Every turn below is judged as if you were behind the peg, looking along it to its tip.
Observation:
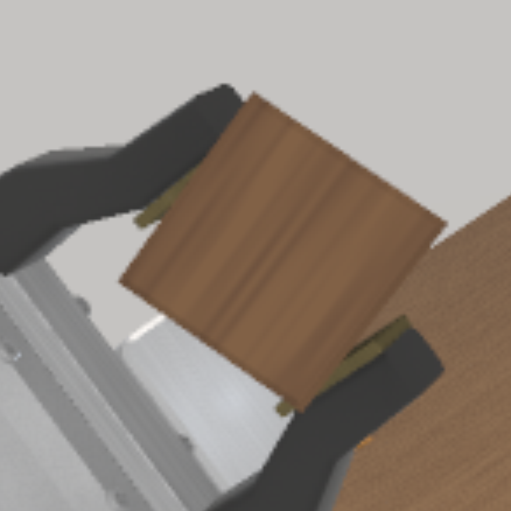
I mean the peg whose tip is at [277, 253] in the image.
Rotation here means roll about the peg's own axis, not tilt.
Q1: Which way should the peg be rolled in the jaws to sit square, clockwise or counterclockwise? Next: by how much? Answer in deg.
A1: 18° counterclockwise
